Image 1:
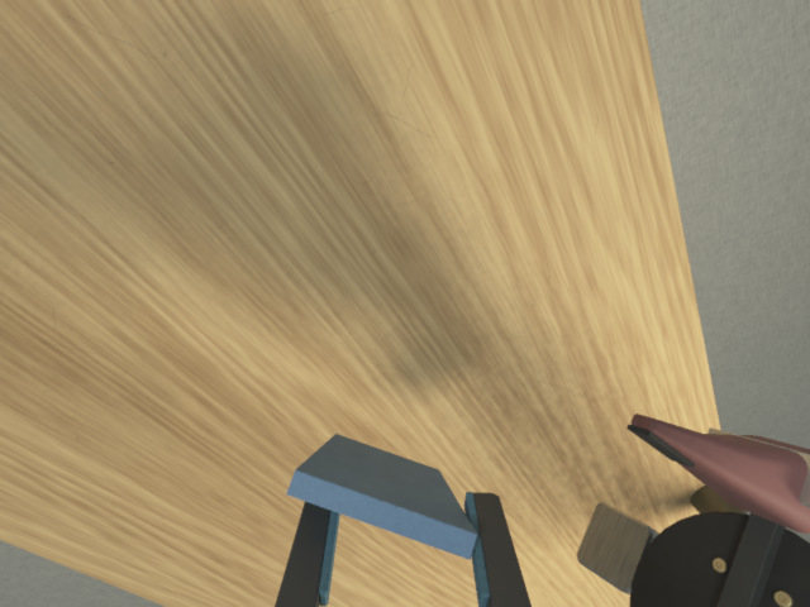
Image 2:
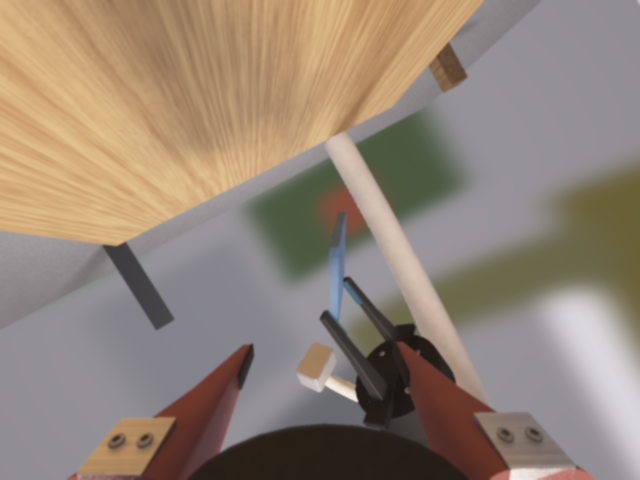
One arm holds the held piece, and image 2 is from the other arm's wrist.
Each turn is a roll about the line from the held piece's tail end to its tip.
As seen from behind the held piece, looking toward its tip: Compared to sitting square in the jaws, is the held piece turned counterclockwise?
No
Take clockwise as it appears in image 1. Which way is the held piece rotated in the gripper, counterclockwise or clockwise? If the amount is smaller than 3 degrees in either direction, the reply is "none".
Clockwise
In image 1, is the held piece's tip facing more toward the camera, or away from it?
Away
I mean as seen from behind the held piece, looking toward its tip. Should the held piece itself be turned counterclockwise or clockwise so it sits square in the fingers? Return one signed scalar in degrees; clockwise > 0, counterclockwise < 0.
-17.0
